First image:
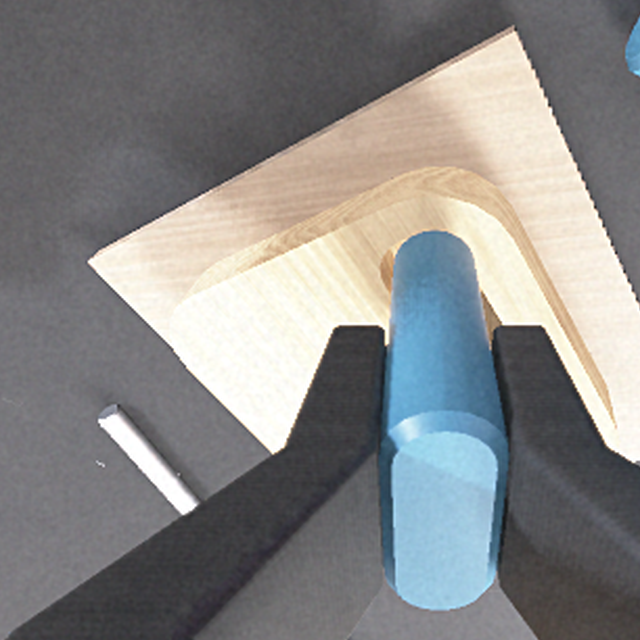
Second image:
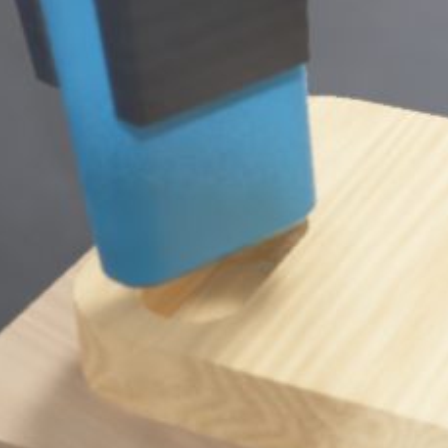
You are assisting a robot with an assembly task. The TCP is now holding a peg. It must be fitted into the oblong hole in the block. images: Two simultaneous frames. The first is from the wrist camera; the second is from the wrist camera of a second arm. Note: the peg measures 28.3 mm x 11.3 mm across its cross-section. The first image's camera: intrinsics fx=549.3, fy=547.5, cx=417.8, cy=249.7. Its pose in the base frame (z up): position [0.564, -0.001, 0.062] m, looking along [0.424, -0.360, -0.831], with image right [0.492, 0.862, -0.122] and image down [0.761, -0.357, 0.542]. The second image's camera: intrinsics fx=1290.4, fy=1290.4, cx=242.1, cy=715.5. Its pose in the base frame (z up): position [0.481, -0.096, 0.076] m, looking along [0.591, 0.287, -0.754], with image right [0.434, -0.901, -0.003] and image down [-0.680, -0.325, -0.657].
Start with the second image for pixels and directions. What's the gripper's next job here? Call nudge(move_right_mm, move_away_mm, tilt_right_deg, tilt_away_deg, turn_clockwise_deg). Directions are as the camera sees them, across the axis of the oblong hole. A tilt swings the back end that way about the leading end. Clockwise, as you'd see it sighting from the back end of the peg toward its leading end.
nudge(1.7, 3.9, 7, -4, -29)
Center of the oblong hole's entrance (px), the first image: (450, 314)
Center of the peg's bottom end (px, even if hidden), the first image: (433, 311)
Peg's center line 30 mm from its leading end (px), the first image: (440, 486)
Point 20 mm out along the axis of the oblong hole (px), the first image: (438, 415)
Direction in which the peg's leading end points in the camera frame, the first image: [0.00, -0.48, 0.87]
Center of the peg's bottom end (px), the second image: (212, 242)
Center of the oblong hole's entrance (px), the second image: (226, 256)
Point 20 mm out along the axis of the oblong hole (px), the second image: (224, 87)
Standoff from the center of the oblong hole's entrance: 3.9 mm
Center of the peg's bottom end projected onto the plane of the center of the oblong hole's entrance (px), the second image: (212, 273)
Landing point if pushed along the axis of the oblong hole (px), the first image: (435, 295)
